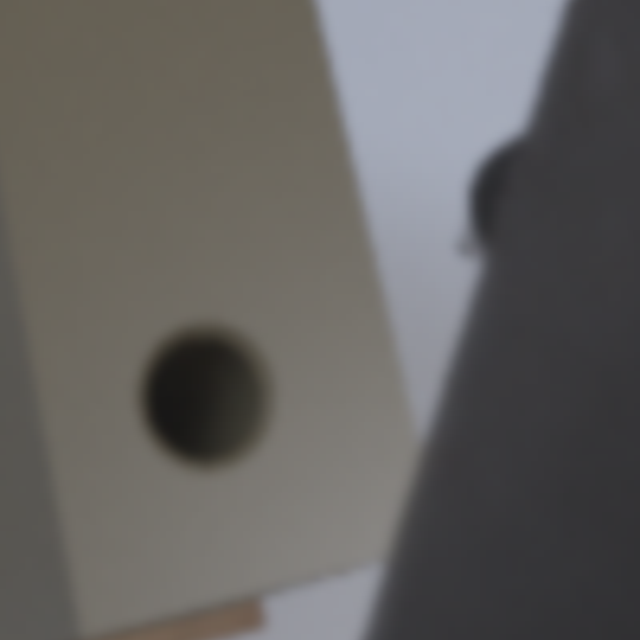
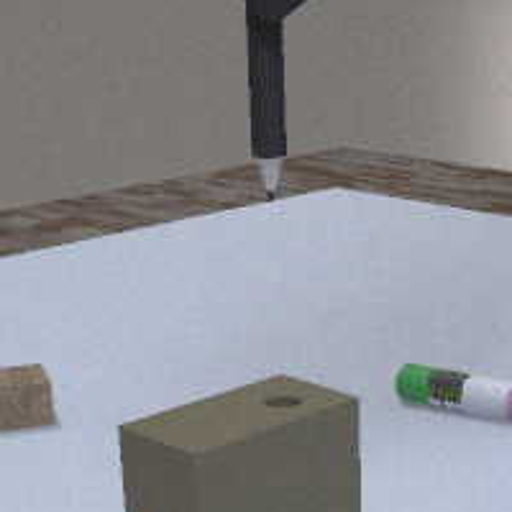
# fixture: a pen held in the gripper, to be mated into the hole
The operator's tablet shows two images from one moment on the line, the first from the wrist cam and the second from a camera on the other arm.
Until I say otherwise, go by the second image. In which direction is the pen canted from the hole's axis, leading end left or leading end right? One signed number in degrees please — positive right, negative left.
0
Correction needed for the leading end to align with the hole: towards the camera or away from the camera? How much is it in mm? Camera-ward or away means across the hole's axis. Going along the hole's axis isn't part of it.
0.0 mm
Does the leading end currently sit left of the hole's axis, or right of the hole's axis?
left
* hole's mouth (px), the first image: [207, 396]
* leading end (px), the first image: [463, 249]
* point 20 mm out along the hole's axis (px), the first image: [306, 344]
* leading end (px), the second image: [271, 201]
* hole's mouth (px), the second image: [283, 400]
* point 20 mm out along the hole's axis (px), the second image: [280, 312]
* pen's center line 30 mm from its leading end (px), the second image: [265, 52]
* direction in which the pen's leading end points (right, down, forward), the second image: [0.03, 0.92, 0.40]
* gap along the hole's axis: 43.9 mm
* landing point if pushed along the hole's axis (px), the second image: [278, 400]
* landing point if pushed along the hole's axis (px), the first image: [215, 382]
